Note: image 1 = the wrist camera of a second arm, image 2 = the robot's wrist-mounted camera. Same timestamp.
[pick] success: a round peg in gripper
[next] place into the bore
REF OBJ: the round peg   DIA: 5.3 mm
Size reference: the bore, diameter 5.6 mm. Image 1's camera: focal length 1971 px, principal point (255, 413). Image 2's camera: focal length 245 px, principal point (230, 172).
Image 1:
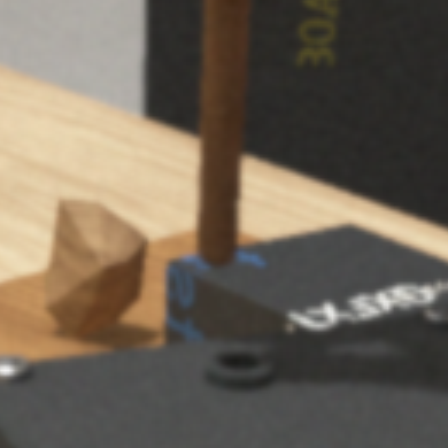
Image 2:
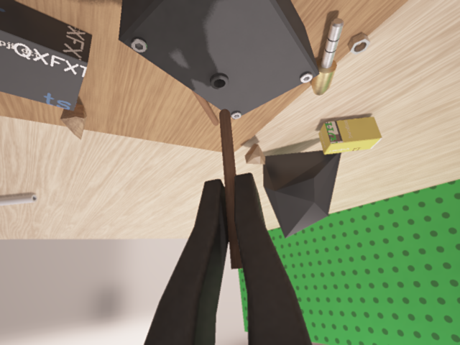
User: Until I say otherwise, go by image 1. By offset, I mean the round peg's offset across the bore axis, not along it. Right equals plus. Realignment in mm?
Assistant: 3.5 mm
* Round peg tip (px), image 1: (216, 265)
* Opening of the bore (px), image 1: (239, 362)
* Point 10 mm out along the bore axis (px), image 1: (243, 288)
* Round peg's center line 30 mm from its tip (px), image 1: (226, 25)
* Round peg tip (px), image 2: (224, 110)
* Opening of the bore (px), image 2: (219, 83)
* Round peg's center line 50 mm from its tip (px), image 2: (233, 216)
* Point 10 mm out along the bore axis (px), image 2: (221, 100)
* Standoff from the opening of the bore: 12.8 mm
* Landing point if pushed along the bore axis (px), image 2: (221, 88)
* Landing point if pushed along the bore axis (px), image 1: (212, 361)
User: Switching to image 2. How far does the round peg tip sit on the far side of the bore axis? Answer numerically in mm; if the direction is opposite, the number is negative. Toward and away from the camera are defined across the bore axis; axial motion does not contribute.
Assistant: 3.5
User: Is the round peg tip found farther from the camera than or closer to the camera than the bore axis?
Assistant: Farther
